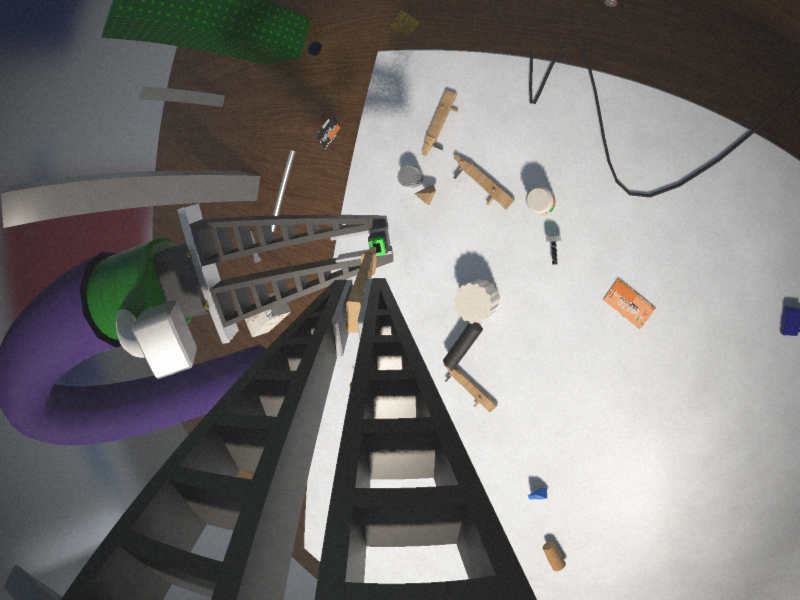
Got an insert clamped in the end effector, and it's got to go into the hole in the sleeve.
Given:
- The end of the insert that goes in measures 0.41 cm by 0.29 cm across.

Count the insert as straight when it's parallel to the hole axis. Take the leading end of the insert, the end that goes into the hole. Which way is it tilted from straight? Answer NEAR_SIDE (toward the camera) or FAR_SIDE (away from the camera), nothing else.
NEAR_SIDE

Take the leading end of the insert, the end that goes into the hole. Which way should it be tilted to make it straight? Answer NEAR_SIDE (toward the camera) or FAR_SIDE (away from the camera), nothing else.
FAR_SIDE

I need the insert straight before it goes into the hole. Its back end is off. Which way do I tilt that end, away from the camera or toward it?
Toward the camera.

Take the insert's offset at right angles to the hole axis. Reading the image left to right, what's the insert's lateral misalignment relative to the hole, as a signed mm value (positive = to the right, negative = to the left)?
-1.6 mm
